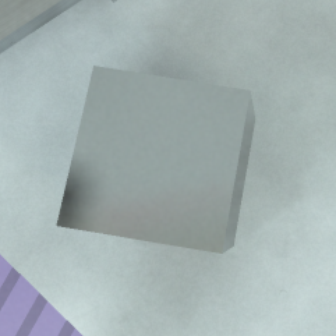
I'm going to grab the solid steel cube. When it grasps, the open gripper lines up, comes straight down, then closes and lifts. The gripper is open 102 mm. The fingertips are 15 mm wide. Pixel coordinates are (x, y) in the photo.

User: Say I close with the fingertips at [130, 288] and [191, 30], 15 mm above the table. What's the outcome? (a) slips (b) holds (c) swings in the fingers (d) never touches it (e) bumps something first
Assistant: b
